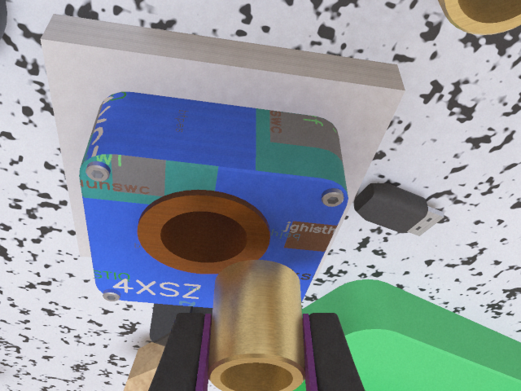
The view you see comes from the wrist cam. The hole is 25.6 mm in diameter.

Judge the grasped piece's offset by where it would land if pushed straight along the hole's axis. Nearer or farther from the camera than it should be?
farther

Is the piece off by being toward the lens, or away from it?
Away from the lens, 8.8 mm.

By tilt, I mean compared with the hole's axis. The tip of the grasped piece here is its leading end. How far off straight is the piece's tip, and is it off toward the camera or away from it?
3°, away from the camera

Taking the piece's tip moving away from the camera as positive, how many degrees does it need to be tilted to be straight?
-3°

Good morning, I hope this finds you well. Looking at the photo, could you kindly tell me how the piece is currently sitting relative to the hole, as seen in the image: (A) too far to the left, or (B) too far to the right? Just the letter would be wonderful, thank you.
B
